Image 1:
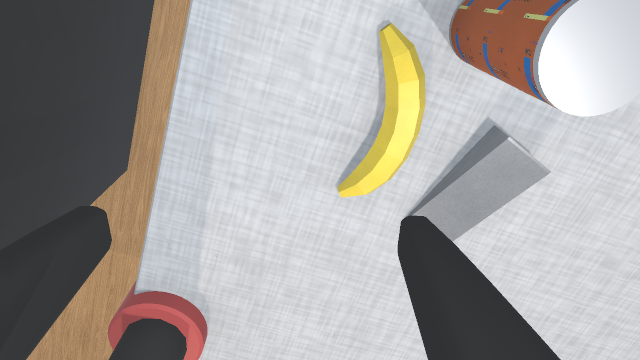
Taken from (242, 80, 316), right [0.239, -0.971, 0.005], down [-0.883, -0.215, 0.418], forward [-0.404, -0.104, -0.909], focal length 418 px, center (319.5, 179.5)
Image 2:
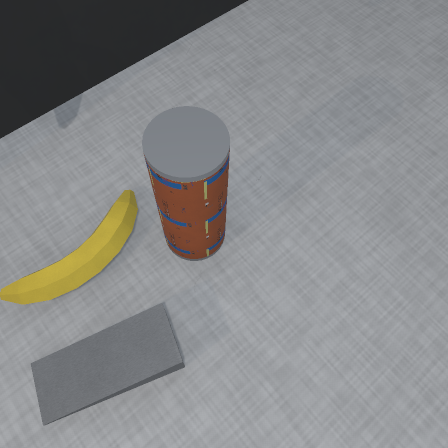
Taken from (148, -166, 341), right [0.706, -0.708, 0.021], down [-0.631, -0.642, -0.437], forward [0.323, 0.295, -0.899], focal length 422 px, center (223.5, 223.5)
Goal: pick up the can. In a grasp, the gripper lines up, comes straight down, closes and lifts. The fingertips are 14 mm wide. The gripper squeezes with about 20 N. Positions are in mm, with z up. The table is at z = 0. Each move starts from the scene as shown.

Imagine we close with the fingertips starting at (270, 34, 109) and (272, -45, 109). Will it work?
No.

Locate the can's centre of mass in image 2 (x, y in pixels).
(191, 195)

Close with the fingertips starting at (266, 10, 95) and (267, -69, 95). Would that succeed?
No.

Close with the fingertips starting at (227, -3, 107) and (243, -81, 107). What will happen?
It's held firmly, and lifts cleanly.

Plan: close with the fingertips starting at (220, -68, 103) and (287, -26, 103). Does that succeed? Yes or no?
Yes

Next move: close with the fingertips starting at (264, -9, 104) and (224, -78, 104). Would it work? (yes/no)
yes

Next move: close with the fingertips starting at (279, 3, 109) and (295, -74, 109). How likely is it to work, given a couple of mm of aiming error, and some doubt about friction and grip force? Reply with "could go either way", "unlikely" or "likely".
unlikely

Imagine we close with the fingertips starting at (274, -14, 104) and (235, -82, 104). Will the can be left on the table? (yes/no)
no

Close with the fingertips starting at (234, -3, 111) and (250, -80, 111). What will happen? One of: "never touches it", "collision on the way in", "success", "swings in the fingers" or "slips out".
success

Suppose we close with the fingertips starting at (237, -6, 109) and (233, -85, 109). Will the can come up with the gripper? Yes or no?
Yes
